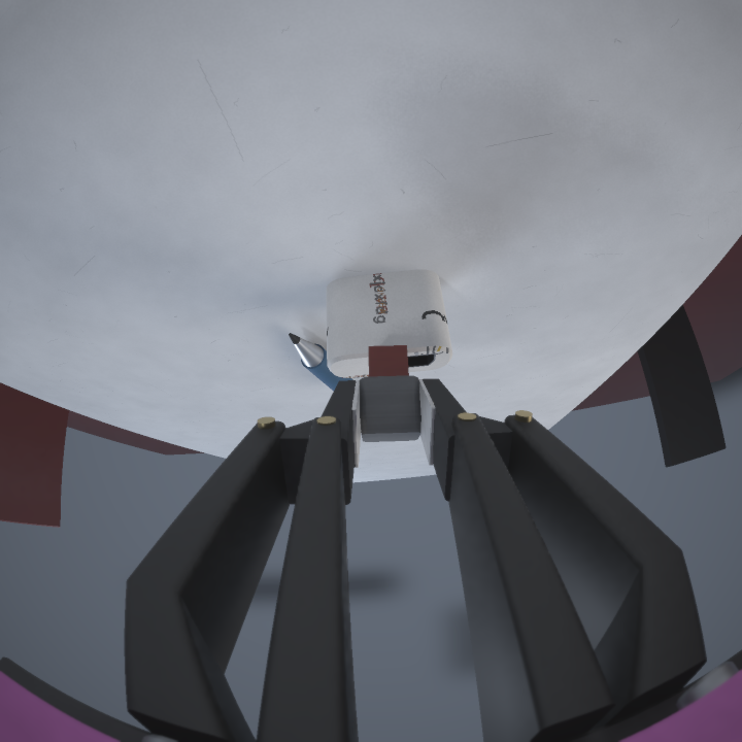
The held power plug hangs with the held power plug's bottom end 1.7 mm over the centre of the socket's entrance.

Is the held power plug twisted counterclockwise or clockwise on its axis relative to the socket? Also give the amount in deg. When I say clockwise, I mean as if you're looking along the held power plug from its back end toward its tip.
5 degrees clockwise
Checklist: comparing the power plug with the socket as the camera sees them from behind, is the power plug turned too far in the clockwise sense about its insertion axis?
Yes
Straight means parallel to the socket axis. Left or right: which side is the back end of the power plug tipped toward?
Left
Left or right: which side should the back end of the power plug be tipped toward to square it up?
Right
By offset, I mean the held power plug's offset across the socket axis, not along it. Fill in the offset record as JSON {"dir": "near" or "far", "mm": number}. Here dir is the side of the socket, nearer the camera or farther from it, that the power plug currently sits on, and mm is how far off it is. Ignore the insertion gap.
{"dir": "near", "mm": 17}
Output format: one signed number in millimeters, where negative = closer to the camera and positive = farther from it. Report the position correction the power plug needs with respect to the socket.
17
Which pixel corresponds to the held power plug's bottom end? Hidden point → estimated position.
(387, 351)
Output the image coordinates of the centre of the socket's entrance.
(416, 361)
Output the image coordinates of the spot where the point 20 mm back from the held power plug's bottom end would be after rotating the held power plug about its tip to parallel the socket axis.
(391, 401)
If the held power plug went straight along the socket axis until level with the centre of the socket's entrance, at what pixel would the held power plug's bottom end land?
(386, 347)
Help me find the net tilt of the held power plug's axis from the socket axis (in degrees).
3
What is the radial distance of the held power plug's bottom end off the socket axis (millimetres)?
20
